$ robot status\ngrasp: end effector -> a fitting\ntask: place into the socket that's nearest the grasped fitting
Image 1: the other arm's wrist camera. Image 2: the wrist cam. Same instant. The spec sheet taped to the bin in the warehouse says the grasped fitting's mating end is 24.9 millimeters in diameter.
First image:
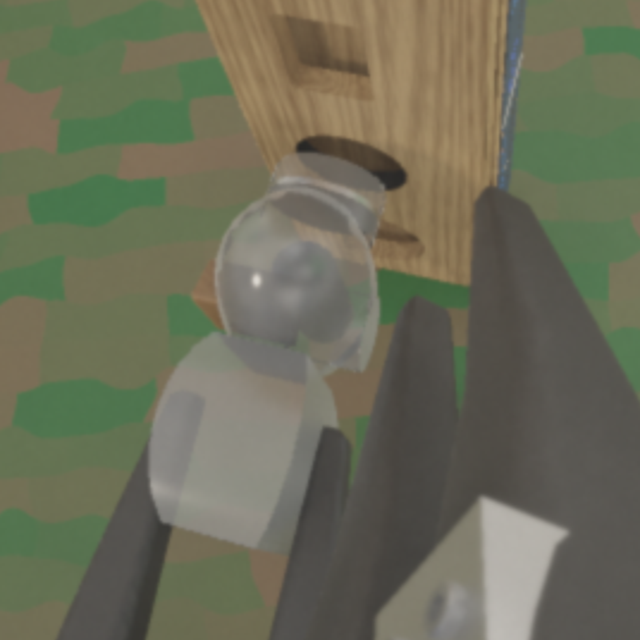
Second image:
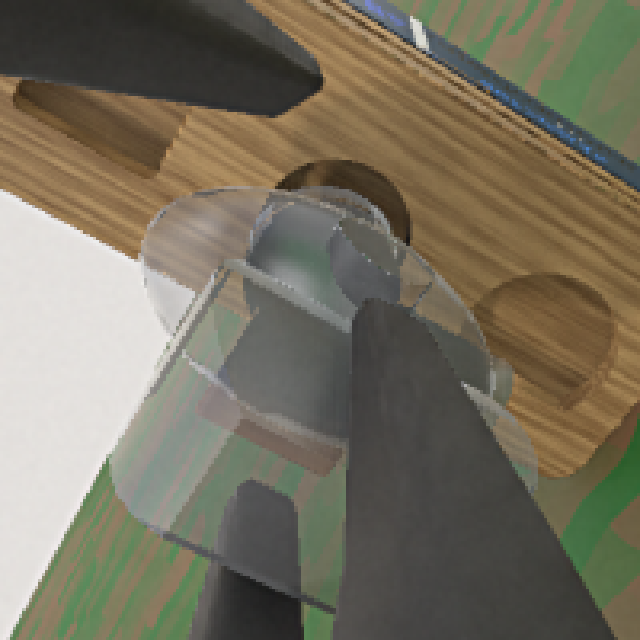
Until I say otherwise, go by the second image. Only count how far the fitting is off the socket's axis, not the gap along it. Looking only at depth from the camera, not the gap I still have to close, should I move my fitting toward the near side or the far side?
Toward the near side.
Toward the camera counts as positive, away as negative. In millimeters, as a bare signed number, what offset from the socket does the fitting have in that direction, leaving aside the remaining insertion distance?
-1.8
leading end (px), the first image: (332, 179)
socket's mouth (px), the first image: (350, 164)
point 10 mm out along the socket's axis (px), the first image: (338, 205)
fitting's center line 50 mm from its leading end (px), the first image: (265, 402)
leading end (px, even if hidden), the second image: (321, 254)
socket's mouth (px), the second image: (335, 232)
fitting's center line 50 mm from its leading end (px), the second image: (324, 408)
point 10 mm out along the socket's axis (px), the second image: (336, 256)
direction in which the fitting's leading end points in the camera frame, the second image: [-0.05, -0.54, 0.84]
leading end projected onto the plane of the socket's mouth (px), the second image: (321, 243)
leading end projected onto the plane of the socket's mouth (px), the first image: (338, 160)
